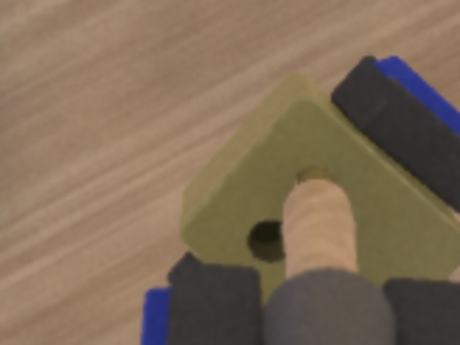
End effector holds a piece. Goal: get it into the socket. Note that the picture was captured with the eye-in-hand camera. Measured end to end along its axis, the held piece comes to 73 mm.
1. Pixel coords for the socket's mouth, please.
(270, 241)
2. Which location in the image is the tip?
(314, 184)
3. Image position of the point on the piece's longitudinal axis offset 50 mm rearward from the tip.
(327, 333)
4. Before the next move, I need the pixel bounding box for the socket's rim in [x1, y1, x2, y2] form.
[248, 220, 293, 263]
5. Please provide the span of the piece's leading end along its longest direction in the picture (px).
40 px
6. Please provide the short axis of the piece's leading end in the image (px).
39 px
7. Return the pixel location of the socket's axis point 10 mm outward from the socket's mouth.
(275, 267)
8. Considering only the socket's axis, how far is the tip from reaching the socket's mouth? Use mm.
Unclear when looking along the axis: about 0 to 15 mm. A look from the side would settle it.
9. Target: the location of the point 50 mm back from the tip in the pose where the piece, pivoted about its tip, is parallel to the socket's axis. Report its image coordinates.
(364, 333)
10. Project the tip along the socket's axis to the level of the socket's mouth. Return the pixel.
(313, 181)
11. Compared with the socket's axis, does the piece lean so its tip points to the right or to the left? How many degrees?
right, 3 degrees
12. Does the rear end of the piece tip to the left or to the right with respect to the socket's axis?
left
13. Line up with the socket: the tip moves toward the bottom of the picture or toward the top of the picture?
down
